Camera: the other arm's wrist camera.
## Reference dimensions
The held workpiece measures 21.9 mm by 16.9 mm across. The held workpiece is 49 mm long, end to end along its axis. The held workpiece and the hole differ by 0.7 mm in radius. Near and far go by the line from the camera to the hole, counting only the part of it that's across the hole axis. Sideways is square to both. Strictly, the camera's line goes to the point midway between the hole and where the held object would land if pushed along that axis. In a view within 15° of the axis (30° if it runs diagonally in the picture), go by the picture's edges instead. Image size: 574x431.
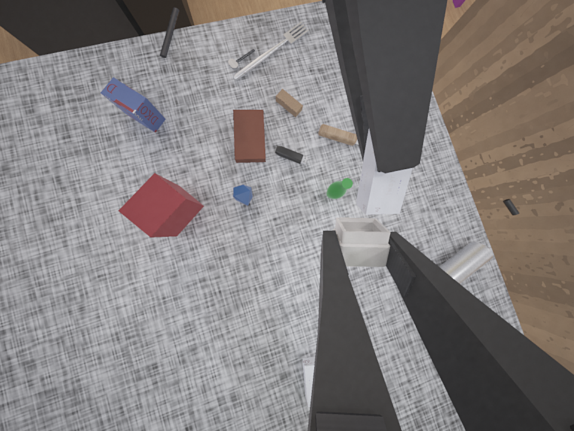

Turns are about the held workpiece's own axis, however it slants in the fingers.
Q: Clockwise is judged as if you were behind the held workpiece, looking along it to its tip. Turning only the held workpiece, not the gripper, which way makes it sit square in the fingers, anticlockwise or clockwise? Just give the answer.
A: clockwise
